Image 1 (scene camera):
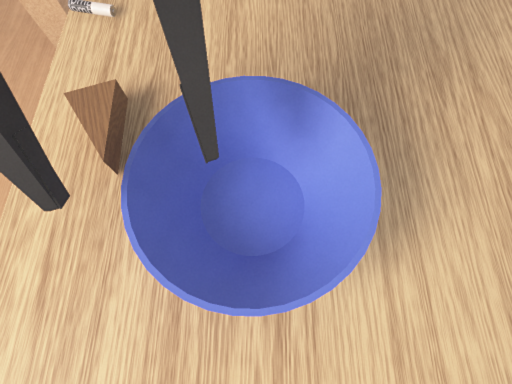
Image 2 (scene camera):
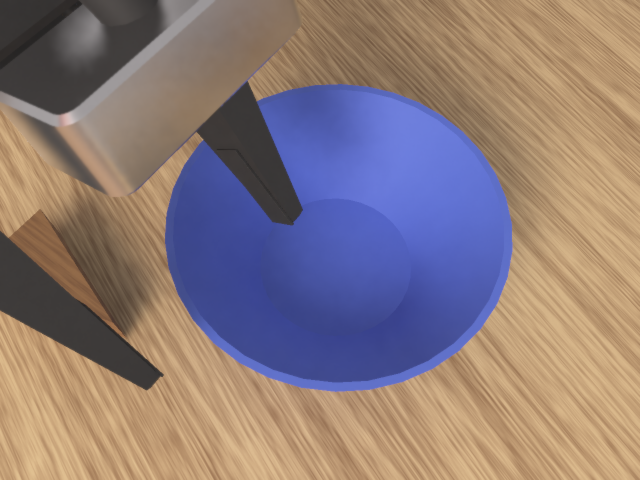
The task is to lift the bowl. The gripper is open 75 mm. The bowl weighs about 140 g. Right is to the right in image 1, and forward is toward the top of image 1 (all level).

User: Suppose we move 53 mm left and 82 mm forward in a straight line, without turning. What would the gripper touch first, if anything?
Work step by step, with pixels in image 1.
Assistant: Path of the gripper's tip: [137, 180] to [73, 62]
Height above the table: 64 mm to 64 mm
Nothing is in the way.
Answer: Nothing
